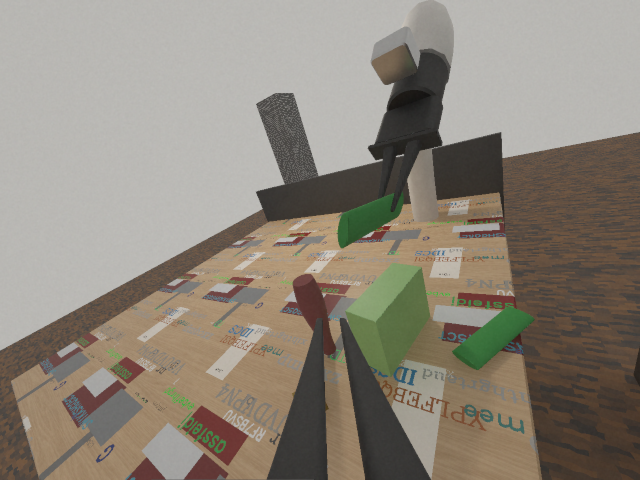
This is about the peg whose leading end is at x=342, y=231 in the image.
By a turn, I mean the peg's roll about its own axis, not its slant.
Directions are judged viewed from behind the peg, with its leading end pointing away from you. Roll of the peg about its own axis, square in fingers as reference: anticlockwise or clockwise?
anticlockwise
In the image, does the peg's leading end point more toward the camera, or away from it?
toward
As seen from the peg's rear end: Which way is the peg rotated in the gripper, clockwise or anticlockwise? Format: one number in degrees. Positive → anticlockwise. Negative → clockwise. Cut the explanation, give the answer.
+19.1
